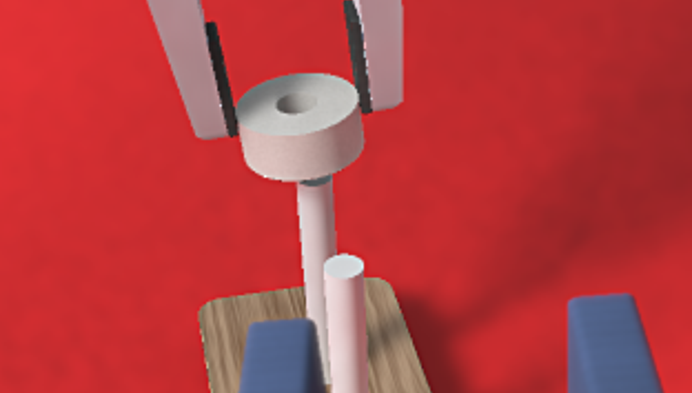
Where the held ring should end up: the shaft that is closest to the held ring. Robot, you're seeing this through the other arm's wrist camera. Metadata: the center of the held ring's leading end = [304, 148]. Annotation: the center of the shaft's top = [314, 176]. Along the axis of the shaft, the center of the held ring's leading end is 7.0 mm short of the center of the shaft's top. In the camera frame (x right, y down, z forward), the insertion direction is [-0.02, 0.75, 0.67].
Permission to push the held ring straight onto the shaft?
Not yet. Tilt the held ring's back end 5.1° to the right, pivoting on its lower end. Shift the held ring 1.5 mm to the right. Then slide it straight on.
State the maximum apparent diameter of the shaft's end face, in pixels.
36 px
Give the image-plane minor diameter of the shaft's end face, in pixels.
19 px
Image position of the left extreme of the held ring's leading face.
[244, 156]
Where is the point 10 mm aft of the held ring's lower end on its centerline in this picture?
[297, 106]
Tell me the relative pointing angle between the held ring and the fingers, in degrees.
0.0°
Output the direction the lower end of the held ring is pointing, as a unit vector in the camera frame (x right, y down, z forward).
[0.07, 0.74, 0.67]
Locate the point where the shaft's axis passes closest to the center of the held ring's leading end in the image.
[312, 147]
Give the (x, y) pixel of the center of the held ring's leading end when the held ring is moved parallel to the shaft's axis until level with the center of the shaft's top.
[307, 177]
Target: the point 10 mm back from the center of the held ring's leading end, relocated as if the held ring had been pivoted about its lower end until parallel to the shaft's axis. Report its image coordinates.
[301, 105]
